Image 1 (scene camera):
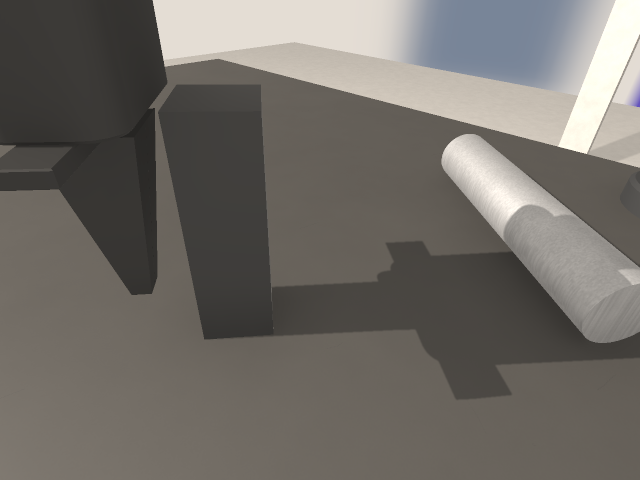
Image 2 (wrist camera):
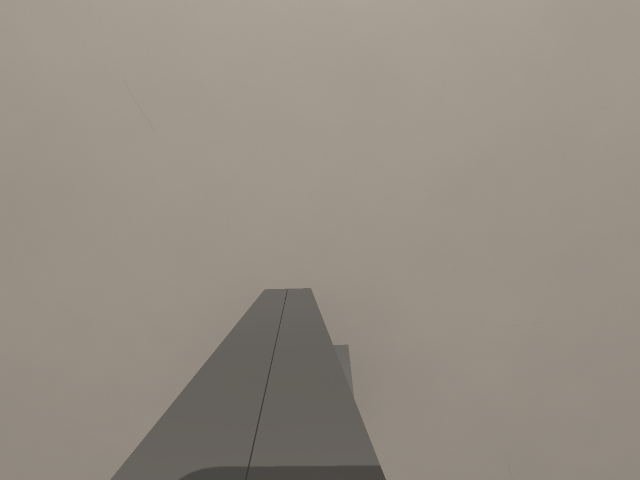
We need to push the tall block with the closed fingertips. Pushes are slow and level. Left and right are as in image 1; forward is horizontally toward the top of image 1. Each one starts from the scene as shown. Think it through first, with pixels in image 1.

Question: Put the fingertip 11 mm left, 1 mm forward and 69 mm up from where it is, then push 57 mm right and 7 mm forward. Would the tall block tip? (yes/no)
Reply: Center of mass: (230, 223)
Path: (79, 153) to (226, 150)
The push is 90 mm up, and the edge of the base is 17 mm past the center of mass.
Tipping takes table friction over about 0.2, and most tables have more.
Answer: yes

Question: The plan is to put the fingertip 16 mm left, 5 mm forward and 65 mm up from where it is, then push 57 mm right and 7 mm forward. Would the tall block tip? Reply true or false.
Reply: Center of mass: (230, 223)
Path: (74, 159) to (216, 156)
The push is 86 mm up, and the edge of the base is 18 mm past the center of mass.
Tipping takes table friction over about 0.2, and most tables have more.
Answer: true

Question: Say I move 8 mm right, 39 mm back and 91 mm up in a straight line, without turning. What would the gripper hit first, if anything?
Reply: Path of the gripper's tip: (145, 287) to (50, 137)
Height above the table: 21 mm to 112 mm
Nothing is in the way.
Answer: Nothing
